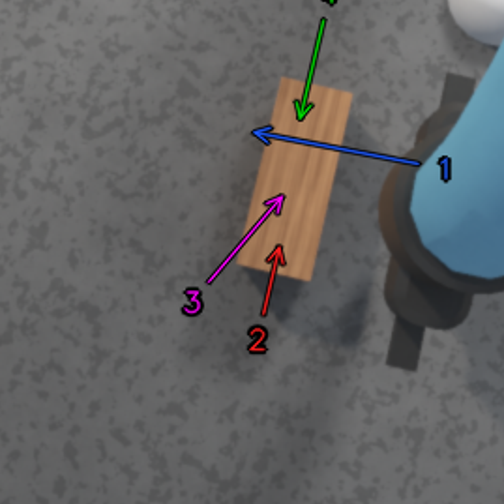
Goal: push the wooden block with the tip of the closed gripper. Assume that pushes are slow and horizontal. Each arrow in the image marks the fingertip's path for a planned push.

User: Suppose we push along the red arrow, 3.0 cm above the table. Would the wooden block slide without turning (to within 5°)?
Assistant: Yes
